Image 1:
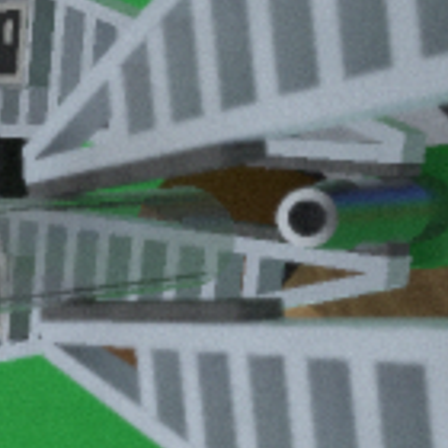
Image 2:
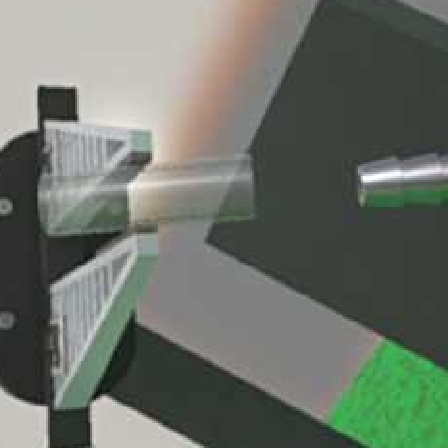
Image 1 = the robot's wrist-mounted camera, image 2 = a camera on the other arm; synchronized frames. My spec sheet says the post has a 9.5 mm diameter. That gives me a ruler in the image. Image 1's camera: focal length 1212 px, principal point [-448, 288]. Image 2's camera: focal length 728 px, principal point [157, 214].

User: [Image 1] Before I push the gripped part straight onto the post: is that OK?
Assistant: No. Shift the gripped part 1 mm up in the image and 4 mm toward the camera. Then guide it straight on.
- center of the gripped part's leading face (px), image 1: [187, 237]
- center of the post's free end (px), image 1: [306, 218]
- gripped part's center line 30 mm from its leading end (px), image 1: [22, 253]
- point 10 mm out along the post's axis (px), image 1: [263, 222]
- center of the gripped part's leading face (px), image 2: [253, 186]
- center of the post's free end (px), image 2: [360, 185]
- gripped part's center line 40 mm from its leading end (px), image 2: [48, 204]
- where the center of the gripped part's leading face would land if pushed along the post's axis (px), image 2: [362, 176]
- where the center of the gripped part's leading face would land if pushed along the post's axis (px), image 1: [278, 228]
